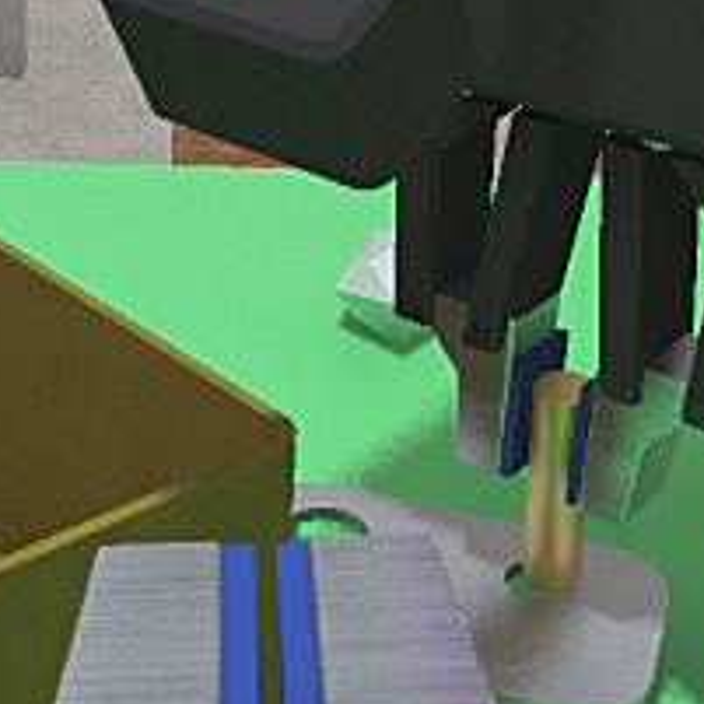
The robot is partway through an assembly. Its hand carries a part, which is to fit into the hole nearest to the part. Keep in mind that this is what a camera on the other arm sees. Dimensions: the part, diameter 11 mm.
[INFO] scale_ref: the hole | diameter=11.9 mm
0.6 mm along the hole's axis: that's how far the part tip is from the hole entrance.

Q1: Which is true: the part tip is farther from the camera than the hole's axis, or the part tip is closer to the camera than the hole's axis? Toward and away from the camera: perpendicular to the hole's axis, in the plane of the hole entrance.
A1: Farther
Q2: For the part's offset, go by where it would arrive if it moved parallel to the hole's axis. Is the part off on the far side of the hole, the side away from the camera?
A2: Yes
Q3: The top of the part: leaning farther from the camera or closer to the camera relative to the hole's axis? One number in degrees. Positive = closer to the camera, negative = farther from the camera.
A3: +4
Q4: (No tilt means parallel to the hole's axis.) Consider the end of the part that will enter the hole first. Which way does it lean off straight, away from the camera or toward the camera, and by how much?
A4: Away from the camera, 4°
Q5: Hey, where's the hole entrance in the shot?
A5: (536, 580)
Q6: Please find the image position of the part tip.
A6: (551, 574)
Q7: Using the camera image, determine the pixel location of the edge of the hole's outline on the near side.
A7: (533, 599)
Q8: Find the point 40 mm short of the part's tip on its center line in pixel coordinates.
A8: (564, 395)
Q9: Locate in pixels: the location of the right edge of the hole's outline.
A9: (568, 585)
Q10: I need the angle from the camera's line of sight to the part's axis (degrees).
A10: 51 degrees
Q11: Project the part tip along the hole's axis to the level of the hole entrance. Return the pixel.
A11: (551, 577)
